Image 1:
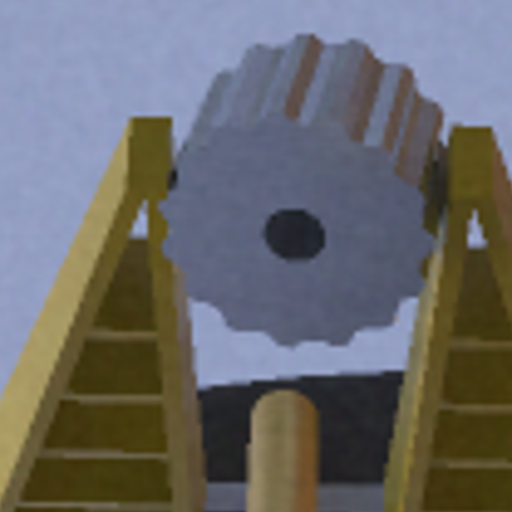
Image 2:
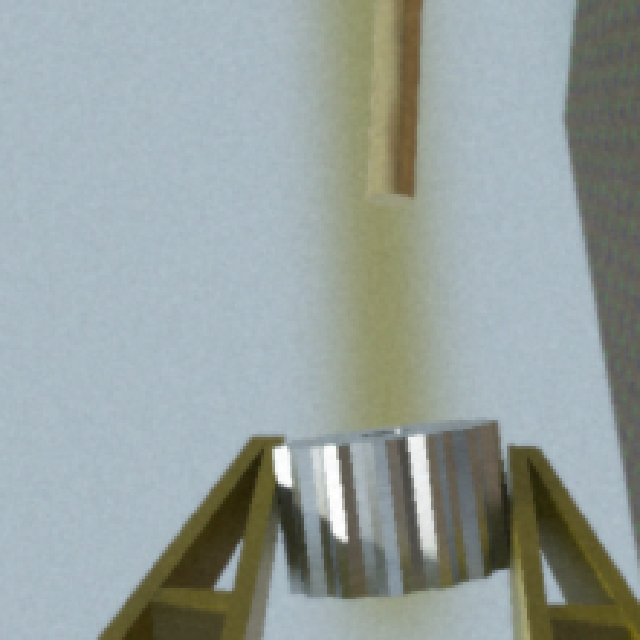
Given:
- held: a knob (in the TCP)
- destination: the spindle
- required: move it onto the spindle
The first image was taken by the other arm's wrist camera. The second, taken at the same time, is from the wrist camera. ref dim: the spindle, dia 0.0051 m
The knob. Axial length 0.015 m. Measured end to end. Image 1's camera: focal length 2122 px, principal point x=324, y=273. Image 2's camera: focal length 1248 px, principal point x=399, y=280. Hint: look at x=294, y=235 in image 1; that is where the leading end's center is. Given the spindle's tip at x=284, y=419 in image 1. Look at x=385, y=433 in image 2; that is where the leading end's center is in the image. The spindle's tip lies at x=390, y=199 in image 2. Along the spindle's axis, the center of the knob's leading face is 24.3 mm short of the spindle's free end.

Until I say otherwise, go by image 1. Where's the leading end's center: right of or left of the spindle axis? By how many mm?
Right, 0.4 mm
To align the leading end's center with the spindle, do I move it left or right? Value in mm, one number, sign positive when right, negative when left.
-0.4
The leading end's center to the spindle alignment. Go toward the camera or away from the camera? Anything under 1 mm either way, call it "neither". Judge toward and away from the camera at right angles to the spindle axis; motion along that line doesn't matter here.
Away
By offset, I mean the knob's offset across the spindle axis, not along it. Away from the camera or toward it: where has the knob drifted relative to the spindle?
Toward it
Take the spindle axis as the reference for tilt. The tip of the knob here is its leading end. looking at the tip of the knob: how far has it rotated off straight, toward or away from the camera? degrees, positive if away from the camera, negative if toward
+8°
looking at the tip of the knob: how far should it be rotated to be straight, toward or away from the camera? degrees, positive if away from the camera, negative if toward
-8°
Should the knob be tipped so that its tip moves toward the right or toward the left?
Its tip should move toward the right.
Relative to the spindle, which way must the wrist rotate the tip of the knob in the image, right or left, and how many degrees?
Right, 9 degrees
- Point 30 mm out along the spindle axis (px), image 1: x=289, y=249
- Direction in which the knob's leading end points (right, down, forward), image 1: [-0.16, 0.55, -0.82]
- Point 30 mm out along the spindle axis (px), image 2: x=378, y=486
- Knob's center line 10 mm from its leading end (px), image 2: x=396, y=528
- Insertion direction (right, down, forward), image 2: [0.04, -0.98, 0.19]
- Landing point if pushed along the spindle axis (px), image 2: x=394, y=209
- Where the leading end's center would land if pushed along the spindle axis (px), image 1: x=291, y=372
